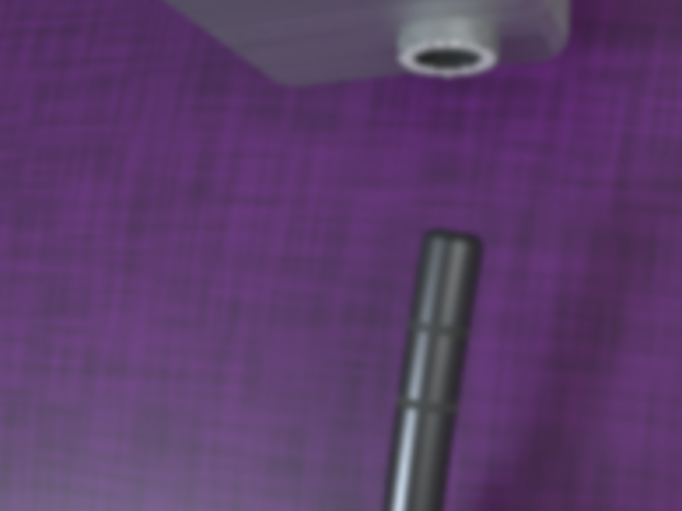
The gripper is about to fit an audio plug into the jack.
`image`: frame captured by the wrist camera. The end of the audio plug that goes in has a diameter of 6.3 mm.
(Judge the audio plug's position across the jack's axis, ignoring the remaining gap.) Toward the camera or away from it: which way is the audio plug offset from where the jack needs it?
Away
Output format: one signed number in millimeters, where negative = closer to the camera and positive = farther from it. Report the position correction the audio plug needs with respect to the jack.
-6
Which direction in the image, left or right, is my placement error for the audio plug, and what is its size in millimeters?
Right, 1 mm
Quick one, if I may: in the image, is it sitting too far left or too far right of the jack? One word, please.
right
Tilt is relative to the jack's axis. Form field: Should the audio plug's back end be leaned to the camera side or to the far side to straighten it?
The back end should be leaned 13° to the camera side.
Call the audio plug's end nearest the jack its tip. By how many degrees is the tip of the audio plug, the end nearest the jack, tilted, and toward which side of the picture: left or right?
9° to the right
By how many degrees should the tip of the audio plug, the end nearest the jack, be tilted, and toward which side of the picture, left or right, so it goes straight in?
9° to the left
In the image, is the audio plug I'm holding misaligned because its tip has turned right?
Yes
